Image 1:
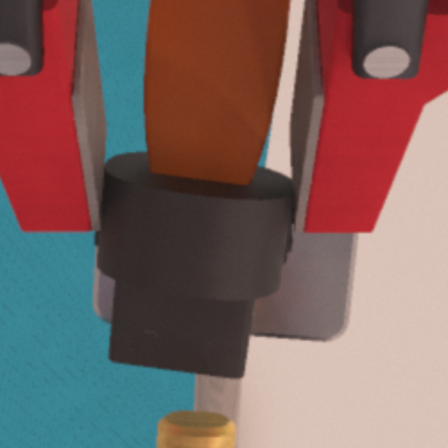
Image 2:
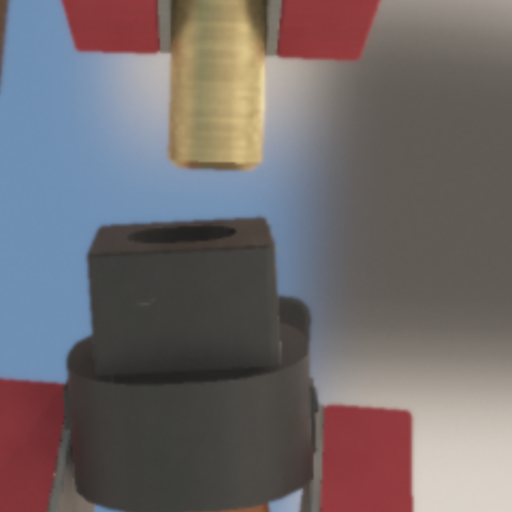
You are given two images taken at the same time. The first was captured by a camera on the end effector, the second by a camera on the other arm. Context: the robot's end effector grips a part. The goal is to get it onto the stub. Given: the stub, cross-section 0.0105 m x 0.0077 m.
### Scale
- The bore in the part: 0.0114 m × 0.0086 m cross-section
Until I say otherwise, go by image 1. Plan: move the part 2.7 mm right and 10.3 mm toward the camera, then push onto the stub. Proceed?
Not yet. Swing the part's tail end 4° left and 4° away from the camera, pivoting on its leading end. Then make that move, and slide it straight on.
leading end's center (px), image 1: [180, 350]
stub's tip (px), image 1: [197, 419]
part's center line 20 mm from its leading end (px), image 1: [196, 213]
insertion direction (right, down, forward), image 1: [-0.05, 0.95, 0.31]
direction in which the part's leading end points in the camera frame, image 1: [-0.12, 0.92, 0.37]
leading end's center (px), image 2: [182, 234]
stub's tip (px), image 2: [214, 167]
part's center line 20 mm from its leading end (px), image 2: [192, 419]
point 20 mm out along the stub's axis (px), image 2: [209, 345]
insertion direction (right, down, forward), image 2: [0.03, -1.00, -0.09]
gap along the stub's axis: 6.1 mm
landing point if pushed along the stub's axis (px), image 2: [183, 175]
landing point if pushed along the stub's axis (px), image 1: [178, 391]
